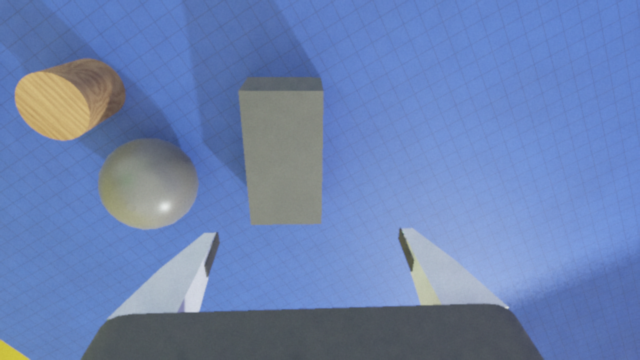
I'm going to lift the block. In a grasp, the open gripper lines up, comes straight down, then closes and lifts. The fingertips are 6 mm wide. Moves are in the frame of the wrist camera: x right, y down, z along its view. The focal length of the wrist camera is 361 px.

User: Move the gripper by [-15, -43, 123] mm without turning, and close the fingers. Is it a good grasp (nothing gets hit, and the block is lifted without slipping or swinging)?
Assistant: Yes

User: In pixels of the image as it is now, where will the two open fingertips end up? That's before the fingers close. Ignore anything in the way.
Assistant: [243, 158] and [347, 157]

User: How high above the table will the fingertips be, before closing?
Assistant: 13 mm

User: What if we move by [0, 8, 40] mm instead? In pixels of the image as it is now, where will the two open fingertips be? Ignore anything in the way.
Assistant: [238, 240] and [382, 236]

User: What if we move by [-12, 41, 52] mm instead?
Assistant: [224, 291] and [361, 287]

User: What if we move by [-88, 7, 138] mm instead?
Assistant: [160, 219] and [259, 216]

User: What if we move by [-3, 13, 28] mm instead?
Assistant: [228, 253] and [382, 249]

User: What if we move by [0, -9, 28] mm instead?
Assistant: [234, 211] and [387, 208]

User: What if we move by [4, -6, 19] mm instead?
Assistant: [237, 220] and [398, 216]

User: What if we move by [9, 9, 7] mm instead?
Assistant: [241, 254] and [413, 250]
